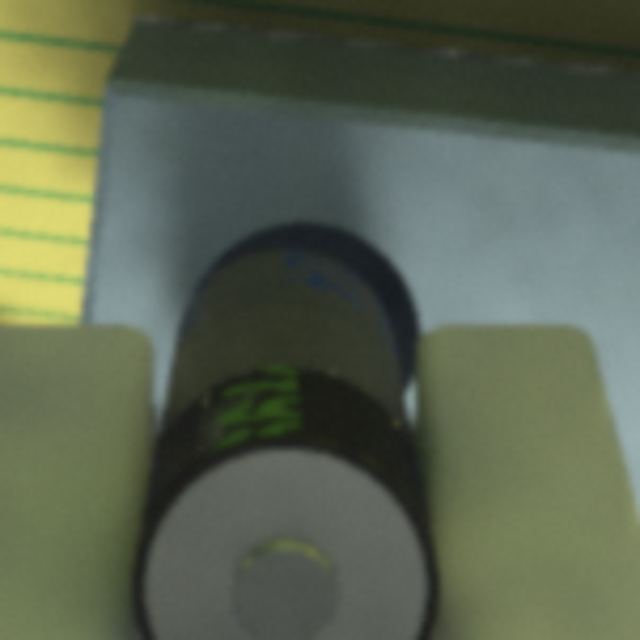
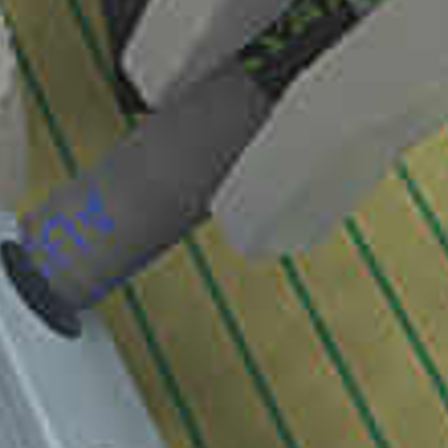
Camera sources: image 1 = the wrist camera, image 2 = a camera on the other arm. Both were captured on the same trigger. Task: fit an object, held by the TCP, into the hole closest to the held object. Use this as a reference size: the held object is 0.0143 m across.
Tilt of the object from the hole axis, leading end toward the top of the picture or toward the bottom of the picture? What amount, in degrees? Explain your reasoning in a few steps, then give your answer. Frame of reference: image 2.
Leading end at [53, 265]
30 mm back along its center line: [240, 121]
If it were straight, that would be at [238, 119]
The difference has a component of 2.7 px toward the bottom of the picture
At about 8.26 px/mm, that's 2.7 / 8.26 = 0.3 mm
Its back end leans asin(0.3 / 30) = 1° that way, so its leading end points toward the top of the picture
So: Up, 1°

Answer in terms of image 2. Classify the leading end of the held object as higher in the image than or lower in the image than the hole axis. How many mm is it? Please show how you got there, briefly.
Leading end at [53, 265], hole at [39, 289]
Gap along the axis ≈ 3.3 mm
Pushed straight in, it lands at [33, 280]
Its miss has a component of 10.5 px toward the top of the picture
Scale that way ≈ 7.96 px/mm
Offset = 10.5 / 7.96 = 1.3 mm
So: Higher, 1.3 mm

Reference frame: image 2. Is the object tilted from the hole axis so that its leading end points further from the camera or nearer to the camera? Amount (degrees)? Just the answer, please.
Nearer, 1°
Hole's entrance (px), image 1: [303, 338]
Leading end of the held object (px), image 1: [284, 357]
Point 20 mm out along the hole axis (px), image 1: [305, 415]
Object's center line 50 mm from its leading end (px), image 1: [285, 587]
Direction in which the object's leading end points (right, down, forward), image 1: [0.00, -0.03, 1.00]
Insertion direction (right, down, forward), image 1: [0.00, -0.05, 1.00]
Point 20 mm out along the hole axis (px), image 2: [161, 193]
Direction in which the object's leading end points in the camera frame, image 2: [-0.78, 0.59, 0.22]
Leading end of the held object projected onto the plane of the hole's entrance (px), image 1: [284, 346]

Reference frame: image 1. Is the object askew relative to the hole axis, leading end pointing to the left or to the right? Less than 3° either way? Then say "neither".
neither
